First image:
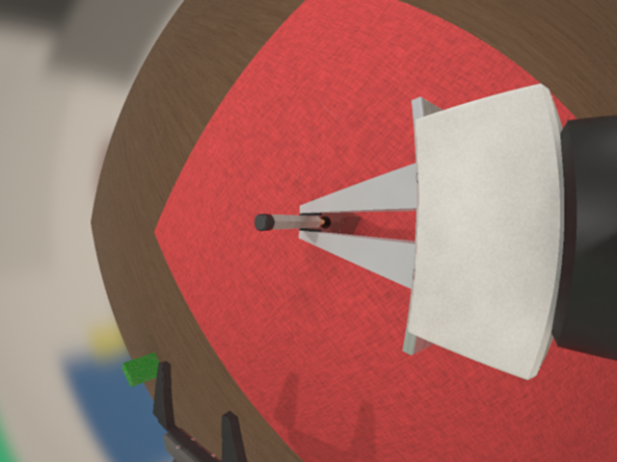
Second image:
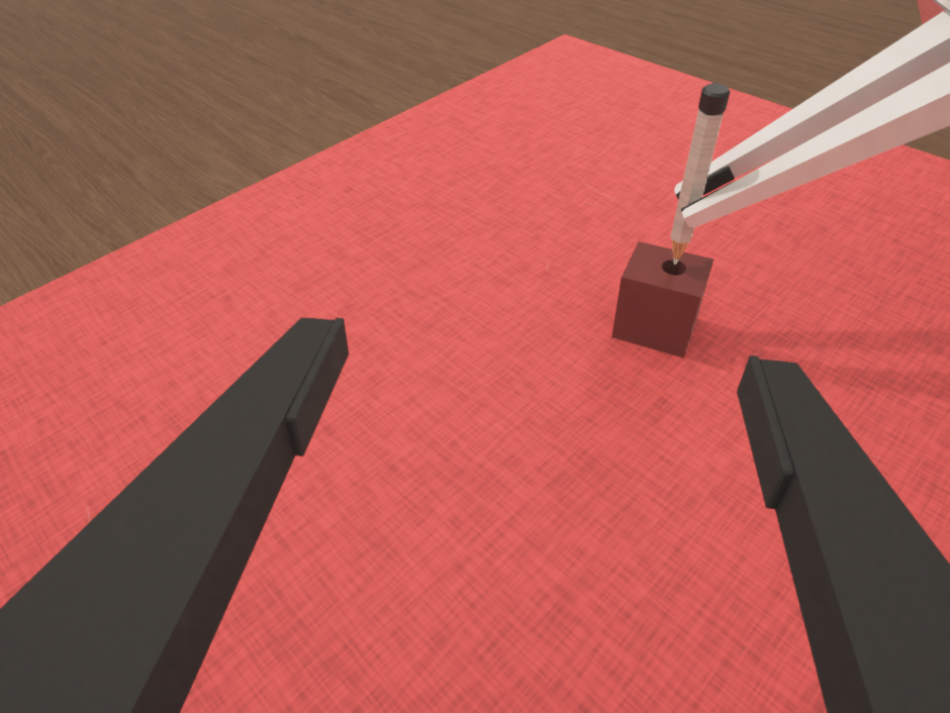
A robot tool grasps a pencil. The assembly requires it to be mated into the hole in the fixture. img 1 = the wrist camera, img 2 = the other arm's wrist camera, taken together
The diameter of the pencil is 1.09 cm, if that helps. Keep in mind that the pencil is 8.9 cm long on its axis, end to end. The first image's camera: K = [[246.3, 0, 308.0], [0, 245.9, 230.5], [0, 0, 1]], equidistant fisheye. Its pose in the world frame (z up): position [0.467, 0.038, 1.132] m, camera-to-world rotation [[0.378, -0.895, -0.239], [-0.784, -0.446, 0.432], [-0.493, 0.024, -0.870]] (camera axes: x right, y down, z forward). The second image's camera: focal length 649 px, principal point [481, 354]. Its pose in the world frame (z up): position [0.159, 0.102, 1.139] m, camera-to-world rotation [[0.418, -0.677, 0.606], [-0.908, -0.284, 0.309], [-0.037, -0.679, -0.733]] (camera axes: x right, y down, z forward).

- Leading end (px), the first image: [324, 221]
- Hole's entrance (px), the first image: [325, 222]
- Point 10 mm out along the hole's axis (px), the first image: [320, 222]
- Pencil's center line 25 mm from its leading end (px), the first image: [311, 221]
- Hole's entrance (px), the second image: [673, 267]
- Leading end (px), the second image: [674, 263]
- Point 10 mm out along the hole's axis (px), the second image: [677, 251]
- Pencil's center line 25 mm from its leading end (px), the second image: [684, 222]
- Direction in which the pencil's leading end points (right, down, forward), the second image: [0.04, 0.67, 0.74]
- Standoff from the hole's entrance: 1.8 mm
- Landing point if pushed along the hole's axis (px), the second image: [674, 266]
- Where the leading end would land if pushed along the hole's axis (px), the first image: [325, 221]

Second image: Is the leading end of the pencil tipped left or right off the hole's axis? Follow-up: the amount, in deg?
0°

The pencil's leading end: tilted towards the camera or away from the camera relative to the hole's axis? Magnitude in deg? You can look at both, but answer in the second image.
1° away

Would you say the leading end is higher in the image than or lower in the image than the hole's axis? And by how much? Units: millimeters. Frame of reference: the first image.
0.4 mm higher
